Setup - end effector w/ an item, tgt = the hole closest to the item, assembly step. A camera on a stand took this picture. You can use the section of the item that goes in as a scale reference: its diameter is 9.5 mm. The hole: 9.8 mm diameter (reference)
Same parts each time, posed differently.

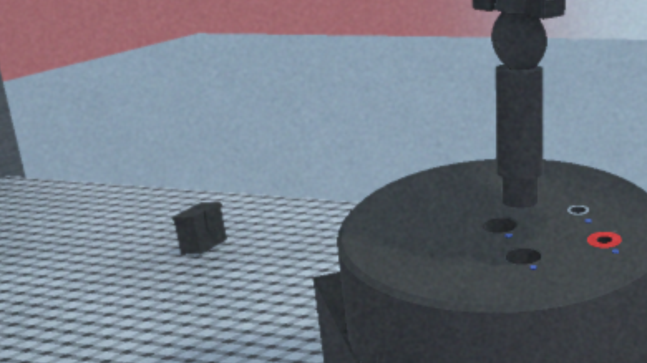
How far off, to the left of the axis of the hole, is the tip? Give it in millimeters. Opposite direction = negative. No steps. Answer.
0.2
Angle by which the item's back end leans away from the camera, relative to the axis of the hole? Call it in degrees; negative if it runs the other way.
10
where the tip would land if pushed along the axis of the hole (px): (522, 262)

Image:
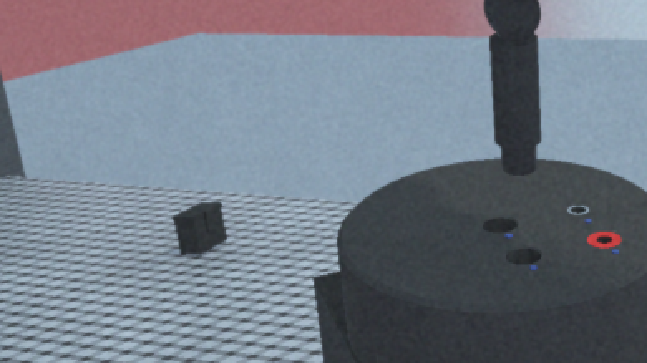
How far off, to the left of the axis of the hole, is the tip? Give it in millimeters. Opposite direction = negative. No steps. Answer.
0.0
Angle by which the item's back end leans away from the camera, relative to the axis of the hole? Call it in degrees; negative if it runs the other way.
0
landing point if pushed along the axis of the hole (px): (523, 255)

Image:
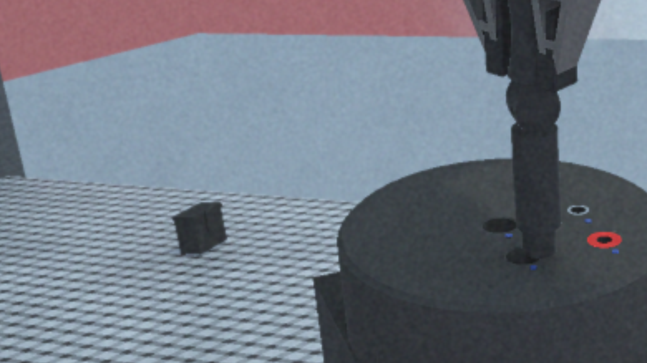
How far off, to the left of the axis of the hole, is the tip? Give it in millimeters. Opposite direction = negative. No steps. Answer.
-4.5
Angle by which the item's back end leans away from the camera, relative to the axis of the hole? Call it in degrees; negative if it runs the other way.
-1
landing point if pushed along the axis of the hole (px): (539, 260)
